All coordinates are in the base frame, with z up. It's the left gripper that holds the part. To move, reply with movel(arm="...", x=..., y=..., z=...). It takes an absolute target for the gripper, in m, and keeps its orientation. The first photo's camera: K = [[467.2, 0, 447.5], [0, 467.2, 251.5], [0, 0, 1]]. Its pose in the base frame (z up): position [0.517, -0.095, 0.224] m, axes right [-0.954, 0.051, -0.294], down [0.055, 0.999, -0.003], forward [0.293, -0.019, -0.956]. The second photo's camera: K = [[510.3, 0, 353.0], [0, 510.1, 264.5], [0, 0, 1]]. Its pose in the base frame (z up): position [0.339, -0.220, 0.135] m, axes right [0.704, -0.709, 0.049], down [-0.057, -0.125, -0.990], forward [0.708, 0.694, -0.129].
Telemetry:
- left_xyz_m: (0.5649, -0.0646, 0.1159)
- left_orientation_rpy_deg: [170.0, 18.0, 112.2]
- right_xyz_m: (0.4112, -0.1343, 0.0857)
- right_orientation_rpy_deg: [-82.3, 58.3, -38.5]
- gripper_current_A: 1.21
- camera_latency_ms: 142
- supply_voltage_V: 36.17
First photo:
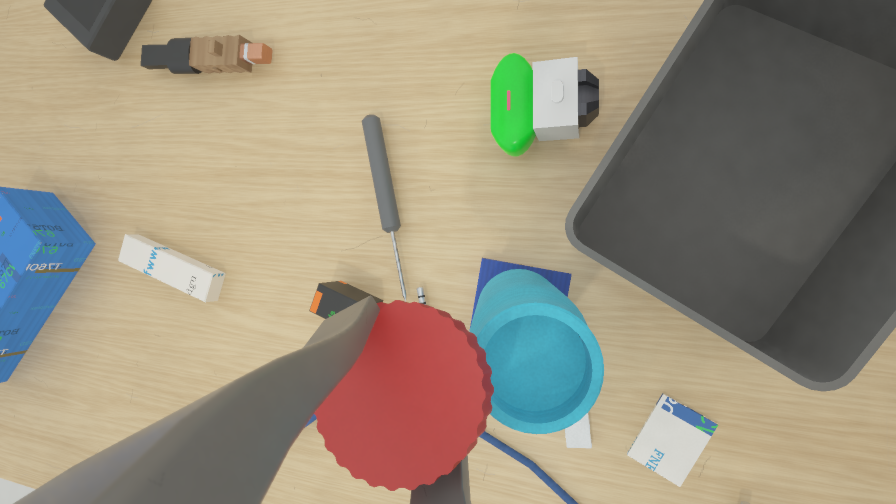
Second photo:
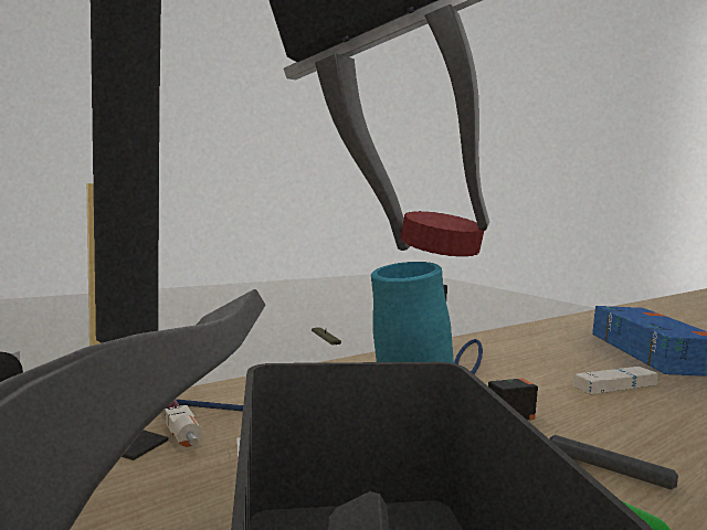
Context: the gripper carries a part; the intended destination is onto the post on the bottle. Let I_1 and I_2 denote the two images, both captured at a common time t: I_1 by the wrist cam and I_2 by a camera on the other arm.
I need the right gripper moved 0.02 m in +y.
movel(arm="right", x=0.4112, y=-0.1143, z=0.0857)
